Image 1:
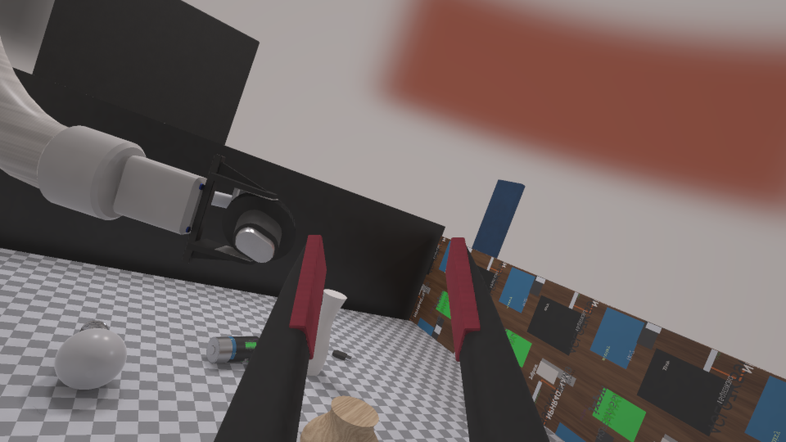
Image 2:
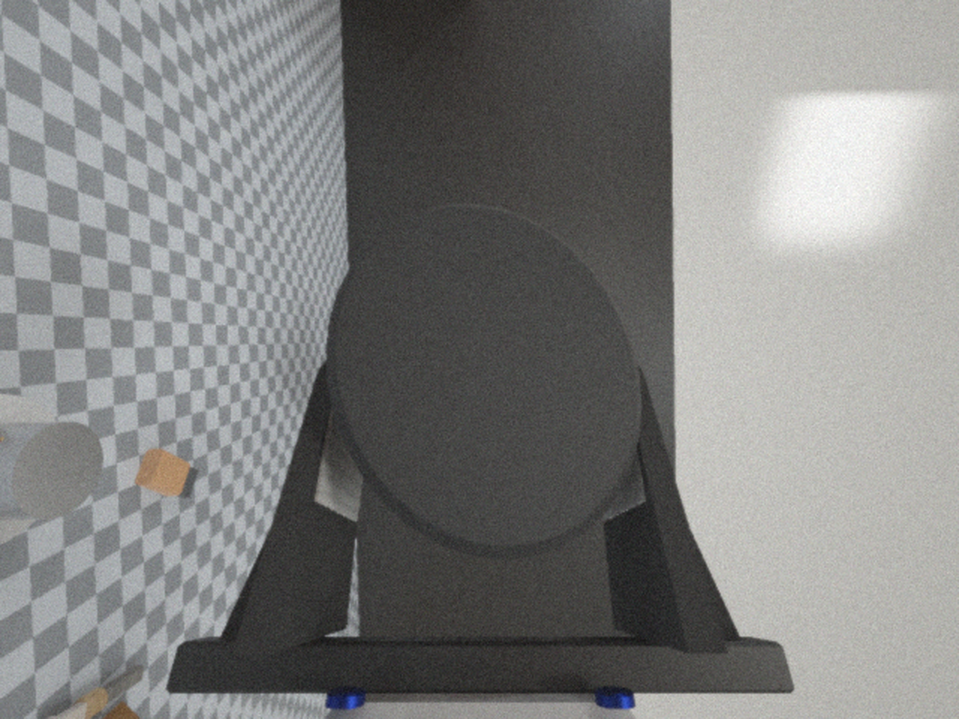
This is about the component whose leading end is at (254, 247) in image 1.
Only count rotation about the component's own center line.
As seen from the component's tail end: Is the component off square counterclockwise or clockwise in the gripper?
Counterclockwise
